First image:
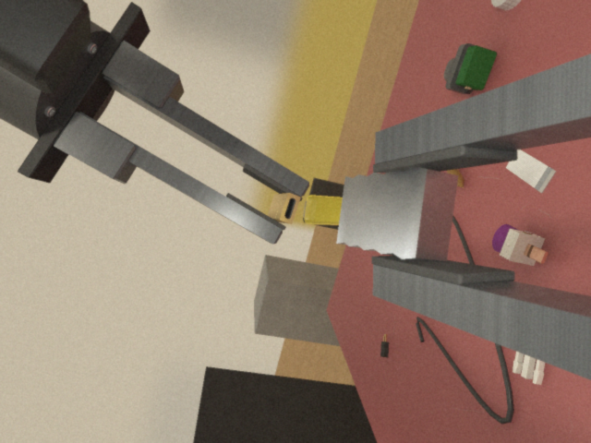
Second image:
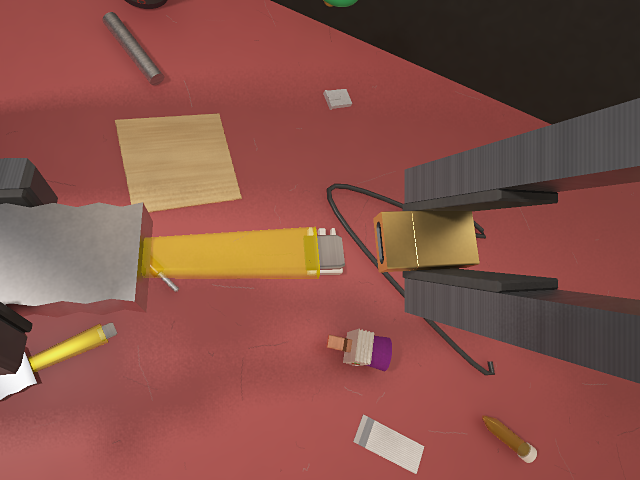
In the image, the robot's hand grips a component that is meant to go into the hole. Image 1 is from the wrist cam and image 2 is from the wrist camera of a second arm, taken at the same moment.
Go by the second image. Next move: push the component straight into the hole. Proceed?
No. Twist the component 11° clockwise, as seen from its back end. Move the component 1.9 mm up in the image and 4.5 mm closer to the camera. Then slide it straight in.
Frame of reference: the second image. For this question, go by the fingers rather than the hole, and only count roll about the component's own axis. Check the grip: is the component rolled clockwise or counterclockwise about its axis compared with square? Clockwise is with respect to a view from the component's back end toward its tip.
Clockwise
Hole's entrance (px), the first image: [290, 208]
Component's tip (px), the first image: [305, 209]
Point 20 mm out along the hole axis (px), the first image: [305, 208]
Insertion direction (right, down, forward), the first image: [-0.34, -0.04, 0.94]
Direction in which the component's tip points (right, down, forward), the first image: [-0.34, -0.05, 0.94]
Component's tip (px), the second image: [342, 251]
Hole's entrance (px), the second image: [380, 242]
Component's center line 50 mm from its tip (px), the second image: [133, 257]
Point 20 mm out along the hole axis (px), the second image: [300, 245]
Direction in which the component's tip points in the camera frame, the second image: [0.98, -0.02, 0.18]
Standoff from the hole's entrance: 8.6 mm
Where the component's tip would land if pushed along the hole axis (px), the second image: [374, 250]
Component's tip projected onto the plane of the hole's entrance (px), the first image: [299, 209]
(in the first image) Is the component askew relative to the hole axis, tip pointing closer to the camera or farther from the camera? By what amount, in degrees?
0°
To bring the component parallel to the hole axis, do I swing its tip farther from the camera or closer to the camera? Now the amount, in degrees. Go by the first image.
0°
